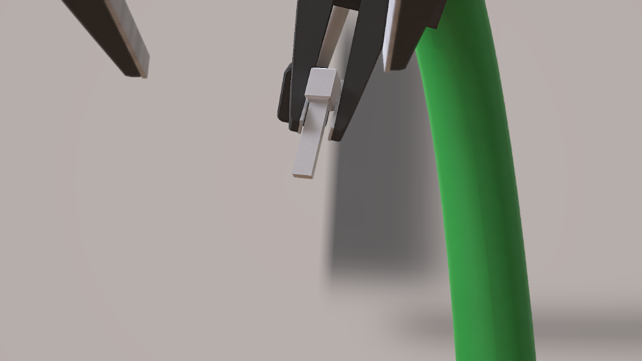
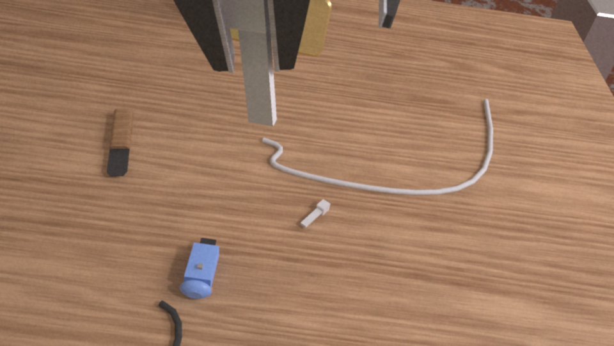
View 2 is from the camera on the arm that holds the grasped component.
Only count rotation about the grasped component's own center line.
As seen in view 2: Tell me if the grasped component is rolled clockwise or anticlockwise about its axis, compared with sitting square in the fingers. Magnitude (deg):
clockwise, 18°
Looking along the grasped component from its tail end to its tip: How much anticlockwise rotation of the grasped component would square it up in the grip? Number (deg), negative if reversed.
18
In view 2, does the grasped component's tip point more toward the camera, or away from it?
away
